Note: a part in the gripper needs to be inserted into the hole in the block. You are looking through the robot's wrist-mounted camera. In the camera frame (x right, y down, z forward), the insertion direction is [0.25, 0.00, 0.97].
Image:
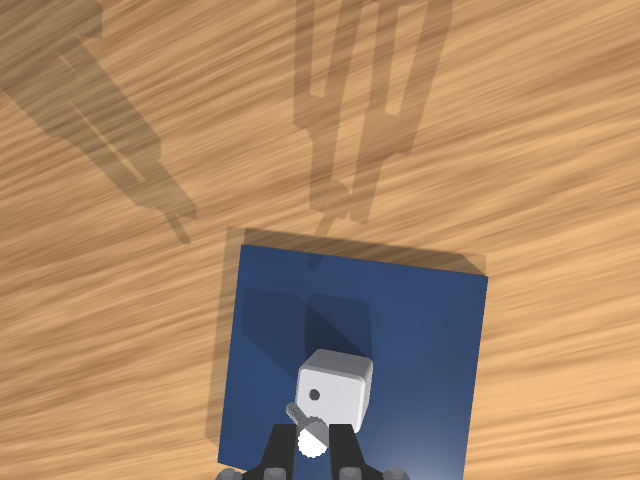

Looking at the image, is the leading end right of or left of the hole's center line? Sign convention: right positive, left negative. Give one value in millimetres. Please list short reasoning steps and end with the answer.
Leading end at [291, 408], hole at [314, 394]
Gap along the axis ≈ 25.8 mm
Pushed straight in, it lands at [306, 388]
Its miss has a component of 7.5 px left
Scale that way ≈ 1.79 px/mm
Offset = 7.5 / 1.79 = 4.2 mm
=> -4.2
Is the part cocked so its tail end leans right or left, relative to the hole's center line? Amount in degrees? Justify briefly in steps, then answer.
Leading end at [291, 408]
30 mm back along its center line: [312, 436]
If it were straight, that would be at [268, 437]
The difference has a component of 40.5 px right
At about 2.34 px/mm, that's 40.5 / 2.34 = 17.3 mm
Its tail end leans asin(17.3 / 30) = 35° that way, so its leading end points left
=> Right, 35°
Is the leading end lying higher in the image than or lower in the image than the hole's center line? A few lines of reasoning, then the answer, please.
Leading end at [291, 408], hole at [314, 394]
Gap along the axis ≈ 25.8 mm
Pushed straight in, it lands at [306, 388]
Its miss has a component of 5.2 px up in the image
Scale that way ≈ 1.85 px/mm
Offset = 5.2 / 1.85 = 2.8 mm
=> Higher
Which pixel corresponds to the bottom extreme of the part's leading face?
[291, 414]
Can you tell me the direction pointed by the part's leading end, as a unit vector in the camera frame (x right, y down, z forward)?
[-0.35, 0.00, 0.93]
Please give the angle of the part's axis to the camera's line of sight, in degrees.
28°
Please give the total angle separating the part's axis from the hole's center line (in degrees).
35°
